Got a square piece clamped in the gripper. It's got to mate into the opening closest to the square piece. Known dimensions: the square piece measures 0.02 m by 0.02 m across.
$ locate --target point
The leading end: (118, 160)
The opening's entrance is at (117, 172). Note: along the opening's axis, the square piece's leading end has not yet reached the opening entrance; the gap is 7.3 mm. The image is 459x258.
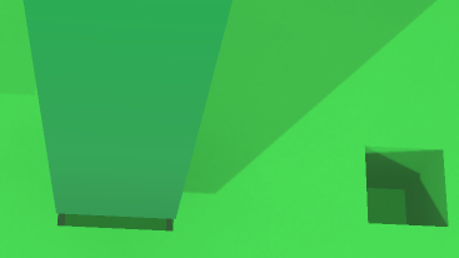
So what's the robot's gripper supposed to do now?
It's lined up and straight, so push it straight in.
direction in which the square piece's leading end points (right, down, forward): [-0.03, 0.38, 0.92]
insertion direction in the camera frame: [-0.03, 0.38, 0.92]
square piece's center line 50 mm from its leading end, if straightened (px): (124, 46)
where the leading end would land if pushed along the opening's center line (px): (118, 172)
